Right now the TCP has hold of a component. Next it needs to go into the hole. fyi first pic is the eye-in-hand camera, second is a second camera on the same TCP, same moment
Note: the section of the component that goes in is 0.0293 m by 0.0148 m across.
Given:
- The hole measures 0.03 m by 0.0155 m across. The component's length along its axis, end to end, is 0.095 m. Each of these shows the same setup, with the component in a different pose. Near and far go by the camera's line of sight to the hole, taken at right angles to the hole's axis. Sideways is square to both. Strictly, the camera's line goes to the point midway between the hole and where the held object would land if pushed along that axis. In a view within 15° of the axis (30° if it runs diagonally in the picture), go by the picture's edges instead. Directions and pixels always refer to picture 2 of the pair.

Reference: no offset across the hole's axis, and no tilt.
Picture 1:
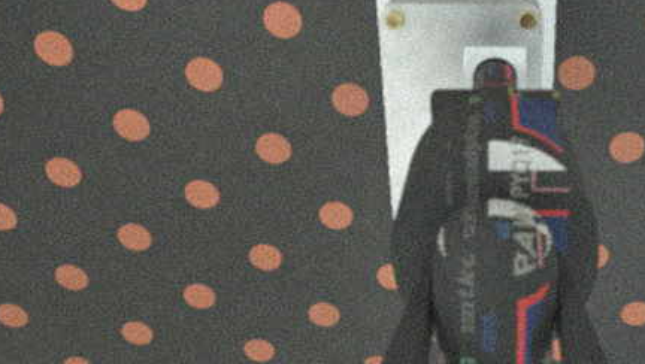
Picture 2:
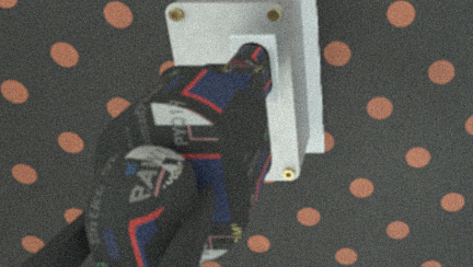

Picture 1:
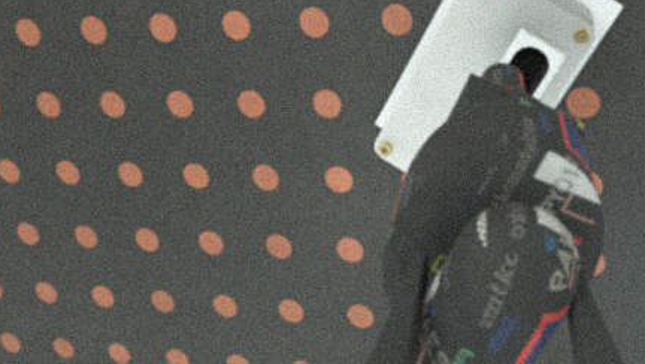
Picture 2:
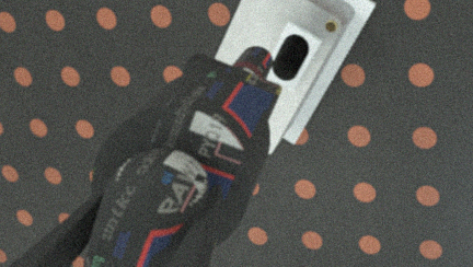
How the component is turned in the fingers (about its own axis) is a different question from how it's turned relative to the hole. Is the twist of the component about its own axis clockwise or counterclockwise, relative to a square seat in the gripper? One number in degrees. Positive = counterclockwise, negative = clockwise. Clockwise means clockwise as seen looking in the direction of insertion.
-25
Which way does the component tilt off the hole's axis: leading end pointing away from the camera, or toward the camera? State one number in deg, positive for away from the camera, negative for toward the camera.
4
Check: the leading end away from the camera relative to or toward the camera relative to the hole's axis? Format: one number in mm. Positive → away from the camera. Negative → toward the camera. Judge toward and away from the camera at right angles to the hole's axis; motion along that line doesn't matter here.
2.6
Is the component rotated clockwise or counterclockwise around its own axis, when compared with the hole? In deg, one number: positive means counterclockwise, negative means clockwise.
4
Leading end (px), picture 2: (253, 71)

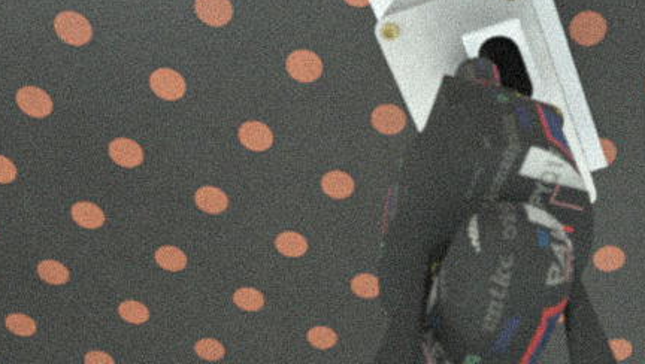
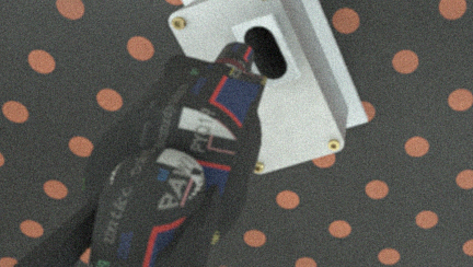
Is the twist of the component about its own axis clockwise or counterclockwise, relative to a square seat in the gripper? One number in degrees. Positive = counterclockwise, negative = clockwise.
-20
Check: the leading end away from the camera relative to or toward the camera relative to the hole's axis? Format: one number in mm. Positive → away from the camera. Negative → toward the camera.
11.2
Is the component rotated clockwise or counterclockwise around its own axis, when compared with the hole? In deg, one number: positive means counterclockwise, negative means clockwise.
-40
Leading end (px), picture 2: (234, 67)
